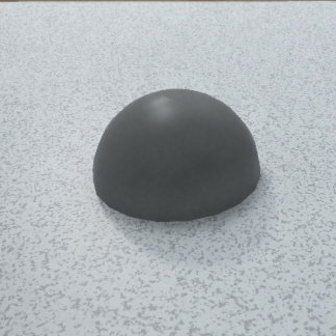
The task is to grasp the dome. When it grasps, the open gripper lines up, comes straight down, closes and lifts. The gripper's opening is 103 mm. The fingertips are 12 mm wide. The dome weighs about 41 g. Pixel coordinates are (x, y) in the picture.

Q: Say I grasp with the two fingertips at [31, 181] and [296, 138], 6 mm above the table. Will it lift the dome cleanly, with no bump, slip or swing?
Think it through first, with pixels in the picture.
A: Way in: clear.
The fingers overlap it by 26 mm from their tips.
Width at the pads: 61 mm
Once gripped, the pads press on it about 15° from head-on.
Weight: about 41 g
Center of mass: [176, 144], 0 mm horizontally from the middle of where it's gripped
The pads can hold that.
Answer: Yes.
